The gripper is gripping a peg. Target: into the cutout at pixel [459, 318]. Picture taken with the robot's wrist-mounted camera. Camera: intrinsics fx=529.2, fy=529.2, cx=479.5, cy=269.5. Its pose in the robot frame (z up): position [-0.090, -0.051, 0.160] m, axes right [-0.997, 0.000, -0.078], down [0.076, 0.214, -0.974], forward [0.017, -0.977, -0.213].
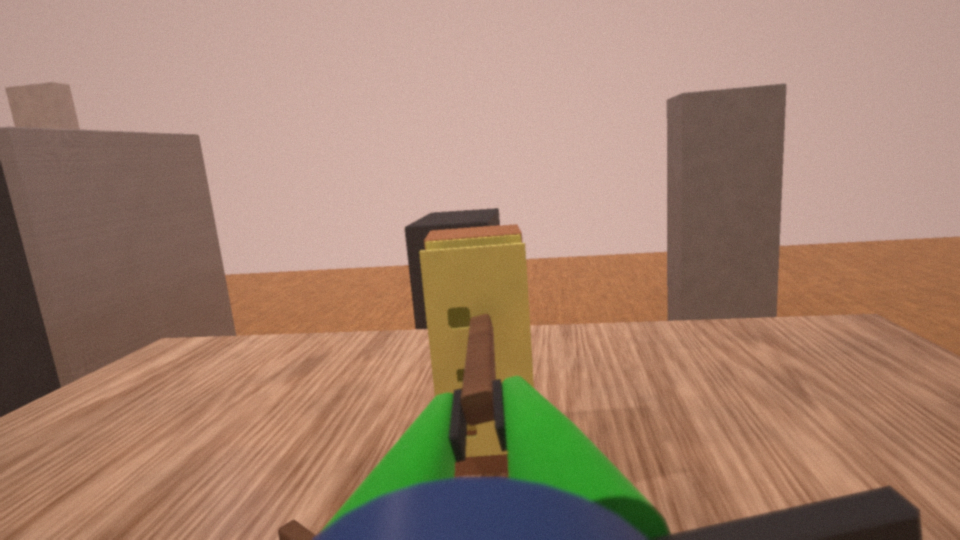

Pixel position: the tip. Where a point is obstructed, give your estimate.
(481,324)
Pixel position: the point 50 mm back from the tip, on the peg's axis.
(480,365)
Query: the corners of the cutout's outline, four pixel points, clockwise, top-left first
(446,308), (469,306), (471,328), (448,329)
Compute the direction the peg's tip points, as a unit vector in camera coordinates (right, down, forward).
[0.01, -0.16, 0.99]
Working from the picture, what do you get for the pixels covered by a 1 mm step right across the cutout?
2.3
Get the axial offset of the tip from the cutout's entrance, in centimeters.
0.59 cm
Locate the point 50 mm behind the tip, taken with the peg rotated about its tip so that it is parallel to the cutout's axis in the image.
(482,373)
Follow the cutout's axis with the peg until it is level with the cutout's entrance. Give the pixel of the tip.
(481,320)
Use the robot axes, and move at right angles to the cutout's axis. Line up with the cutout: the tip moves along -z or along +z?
+z
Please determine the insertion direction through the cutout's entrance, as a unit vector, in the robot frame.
[0.00, -1.00, 0.00]
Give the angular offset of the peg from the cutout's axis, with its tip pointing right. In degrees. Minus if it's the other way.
0.8
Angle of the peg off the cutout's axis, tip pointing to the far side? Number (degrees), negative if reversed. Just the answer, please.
3.1
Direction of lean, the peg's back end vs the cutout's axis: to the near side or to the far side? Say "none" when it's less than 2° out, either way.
near side
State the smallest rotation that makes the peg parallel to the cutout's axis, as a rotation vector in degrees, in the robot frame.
[-3, 0, 0]
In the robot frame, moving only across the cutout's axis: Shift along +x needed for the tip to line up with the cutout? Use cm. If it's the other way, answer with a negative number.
0.96
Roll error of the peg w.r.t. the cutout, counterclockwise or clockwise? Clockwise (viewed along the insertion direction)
counterclockwise
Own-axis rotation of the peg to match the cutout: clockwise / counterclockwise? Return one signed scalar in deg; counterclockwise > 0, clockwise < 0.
-10.1
